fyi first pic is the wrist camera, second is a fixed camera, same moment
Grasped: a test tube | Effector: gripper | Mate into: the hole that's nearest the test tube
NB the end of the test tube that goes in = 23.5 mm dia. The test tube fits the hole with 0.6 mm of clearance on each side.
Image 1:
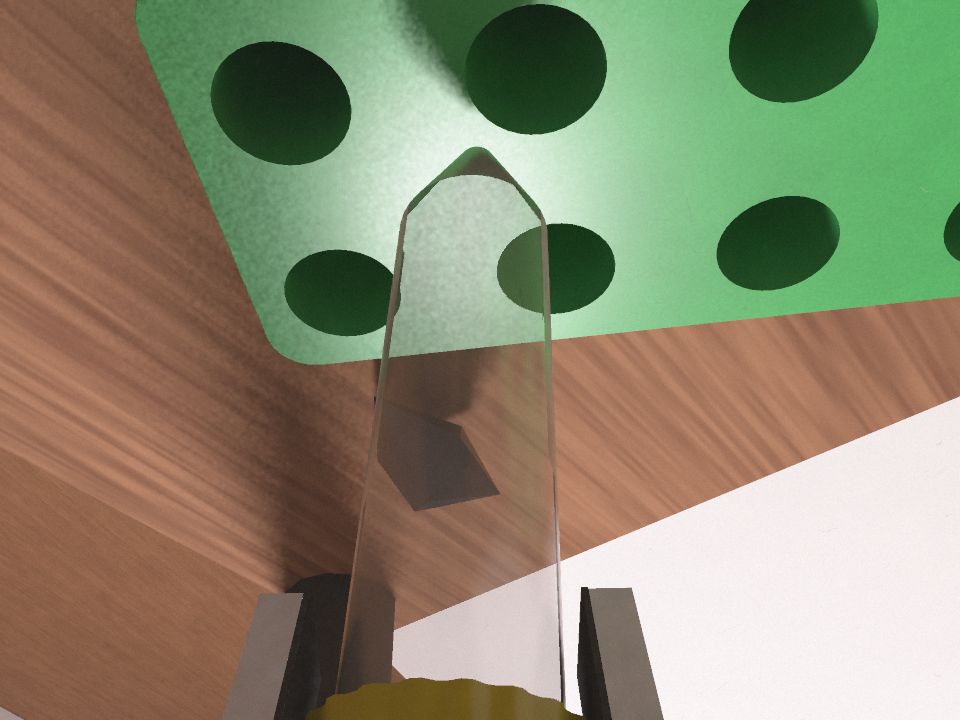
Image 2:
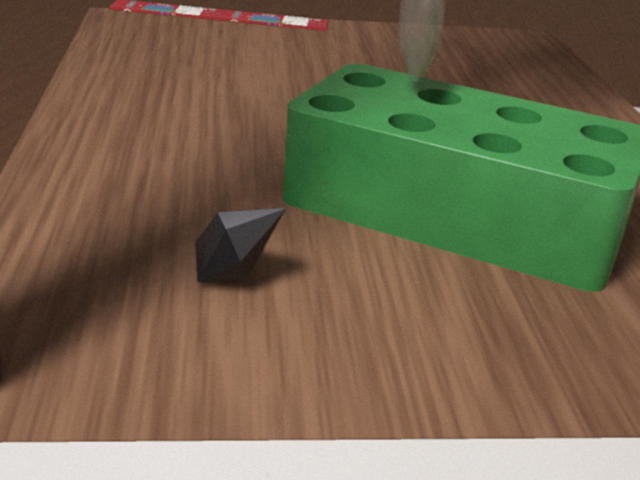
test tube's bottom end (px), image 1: (477, 160)
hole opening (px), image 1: (535, 72)
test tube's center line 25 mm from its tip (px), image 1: (472, 252)
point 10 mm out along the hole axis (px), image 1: (539, 103)
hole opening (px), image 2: (439, 96)
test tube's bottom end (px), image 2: (415, 80)
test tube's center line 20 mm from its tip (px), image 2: (419, 44)
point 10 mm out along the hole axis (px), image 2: (441, 79)
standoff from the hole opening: 10.0 mm
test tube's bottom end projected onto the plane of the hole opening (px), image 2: (413, 97)
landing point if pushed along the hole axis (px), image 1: (476, 129)
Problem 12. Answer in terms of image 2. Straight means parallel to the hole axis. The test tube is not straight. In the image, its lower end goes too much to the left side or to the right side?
right
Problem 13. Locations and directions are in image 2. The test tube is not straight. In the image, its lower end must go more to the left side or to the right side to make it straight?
left
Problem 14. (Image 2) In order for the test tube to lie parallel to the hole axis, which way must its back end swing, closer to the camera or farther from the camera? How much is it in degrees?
1° closer
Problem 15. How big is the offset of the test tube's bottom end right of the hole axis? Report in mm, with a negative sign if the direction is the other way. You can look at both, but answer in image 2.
-14.0
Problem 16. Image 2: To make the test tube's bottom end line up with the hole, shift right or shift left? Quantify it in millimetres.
14.0 mm right
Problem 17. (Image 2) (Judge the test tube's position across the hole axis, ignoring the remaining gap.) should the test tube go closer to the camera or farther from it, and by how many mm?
farther from the camera, 6.0 mm
